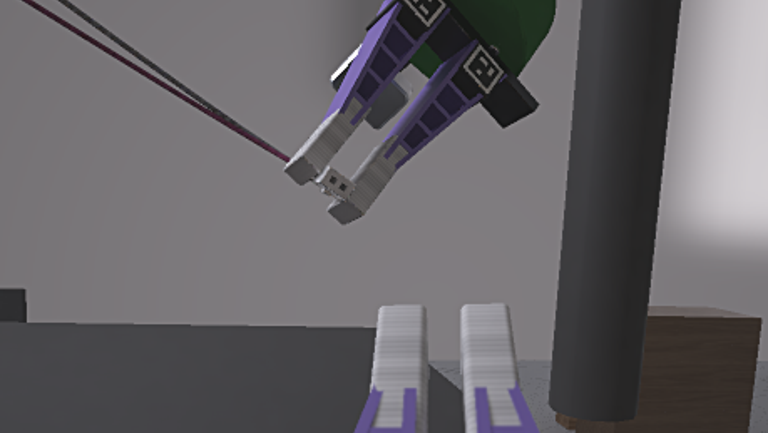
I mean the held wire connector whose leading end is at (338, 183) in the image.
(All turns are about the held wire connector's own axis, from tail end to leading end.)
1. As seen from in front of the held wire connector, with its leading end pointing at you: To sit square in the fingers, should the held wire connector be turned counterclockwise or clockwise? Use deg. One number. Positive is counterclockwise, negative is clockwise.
-8.8
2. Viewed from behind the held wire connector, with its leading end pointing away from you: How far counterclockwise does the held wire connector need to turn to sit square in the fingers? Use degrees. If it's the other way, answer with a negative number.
8.8
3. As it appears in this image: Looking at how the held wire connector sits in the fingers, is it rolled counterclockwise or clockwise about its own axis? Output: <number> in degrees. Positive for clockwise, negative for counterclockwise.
-8.8
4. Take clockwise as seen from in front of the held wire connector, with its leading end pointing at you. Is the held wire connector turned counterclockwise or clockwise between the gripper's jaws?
Counterclockwise
